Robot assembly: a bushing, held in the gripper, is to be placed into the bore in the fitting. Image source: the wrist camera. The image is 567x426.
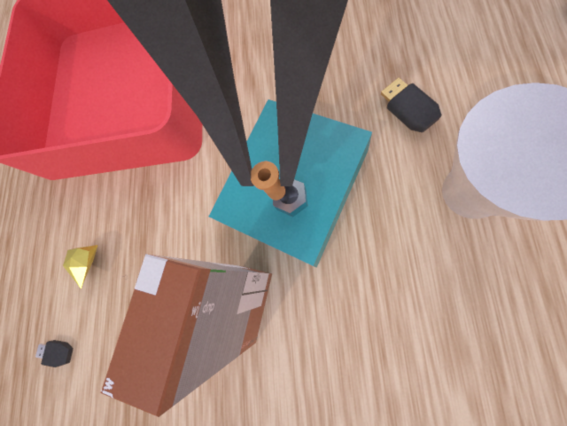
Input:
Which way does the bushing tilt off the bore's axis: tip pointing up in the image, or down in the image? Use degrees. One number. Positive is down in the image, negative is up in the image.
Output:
-0.3
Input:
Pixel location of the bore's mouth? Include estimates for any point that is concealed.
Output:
x=288, y=194
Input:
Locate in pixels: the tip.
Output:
x=276, y=191
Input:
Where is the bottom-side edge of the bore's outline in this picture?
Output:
x=288, y=204
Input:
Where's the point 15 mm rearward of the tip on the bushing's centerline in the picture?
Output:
x=269, y=181
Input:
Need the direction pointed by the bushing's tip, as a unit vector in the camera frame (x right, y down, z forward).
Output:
[0.18, 0.23, 0.96]
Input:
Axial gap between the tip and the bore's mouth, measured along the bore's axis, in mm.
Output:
6.2 mm
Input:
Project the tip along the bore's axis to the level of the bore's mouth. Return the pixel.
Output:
x=279, y=194
